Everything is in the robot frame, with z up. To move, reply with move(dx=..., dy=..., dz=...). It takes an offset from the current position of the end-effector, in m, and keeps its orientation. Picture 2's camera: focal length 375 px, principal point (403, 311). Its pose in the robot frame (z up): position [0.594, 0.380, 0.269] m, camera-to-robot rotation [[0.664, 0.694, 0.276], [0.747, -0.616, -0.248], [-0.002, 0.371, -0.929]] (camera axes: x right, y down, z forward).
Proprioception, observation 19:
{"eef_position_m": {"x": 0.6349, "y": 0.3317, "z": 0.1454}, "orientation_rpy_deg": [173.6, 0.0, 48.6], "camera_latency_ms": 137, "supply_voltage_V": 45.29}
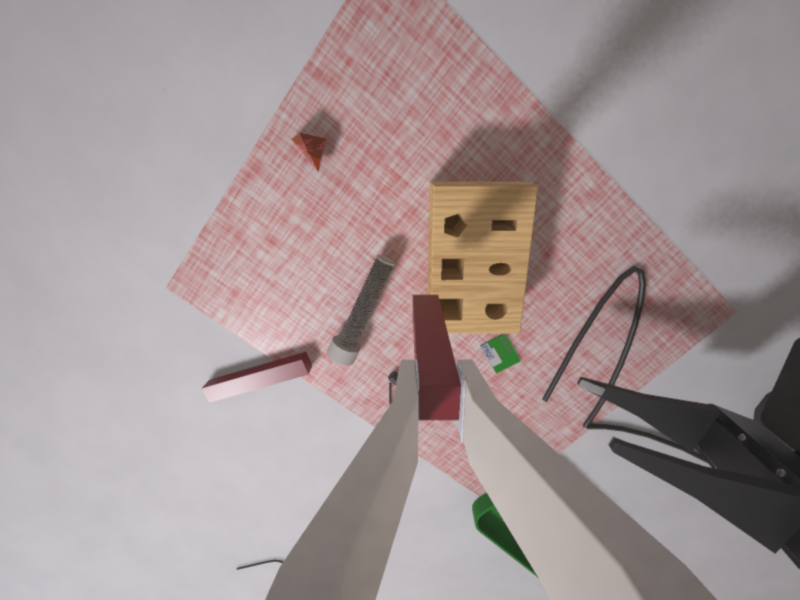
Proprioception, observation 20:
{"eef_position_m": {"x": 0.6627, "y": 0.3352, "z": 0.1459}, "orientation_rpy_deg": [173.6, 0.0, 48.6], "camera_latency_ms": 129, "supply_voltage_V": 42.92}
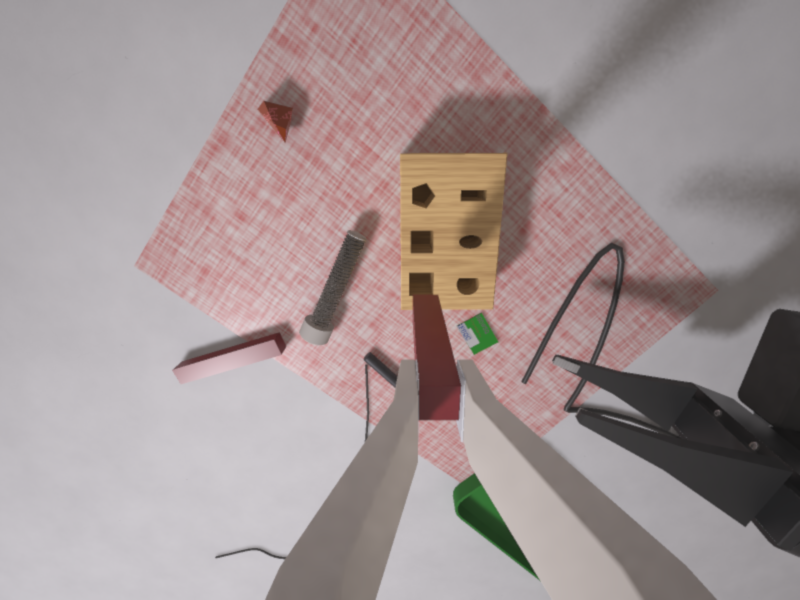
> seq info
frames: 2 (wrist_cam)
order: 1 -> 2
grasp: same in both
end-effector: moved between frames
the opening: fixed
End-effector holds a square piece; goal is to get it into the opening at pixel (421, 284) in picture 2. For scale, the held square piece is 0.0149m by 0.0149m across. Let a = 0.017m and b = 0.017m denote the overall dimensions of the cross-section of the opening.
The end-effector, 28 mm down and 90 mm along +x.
move(dx=0.0900, dy=0.0000, dz=-0.0280)
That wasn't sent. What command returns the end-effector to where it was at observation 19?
move(dx=-0.0278, dy=-0.0035, dz=-0.0005)
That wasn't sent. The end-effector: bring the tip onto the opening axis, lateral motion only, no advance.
move(dx=-0.0005, dy=-0.0001, dz=0.0000)
